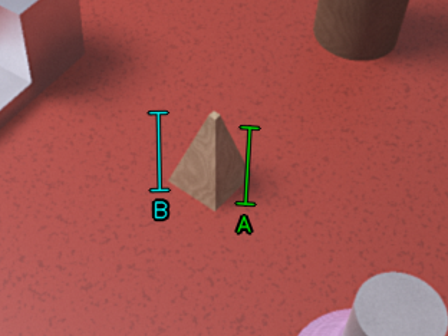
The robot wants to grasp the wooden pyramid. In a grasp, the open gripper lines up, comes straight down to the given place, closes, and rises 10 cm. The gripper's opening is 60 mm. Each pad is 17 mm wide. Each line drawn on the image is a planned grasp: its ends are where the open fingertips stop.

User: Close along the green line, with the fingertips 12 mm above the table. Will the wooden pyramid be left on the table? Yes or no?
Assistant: Yes
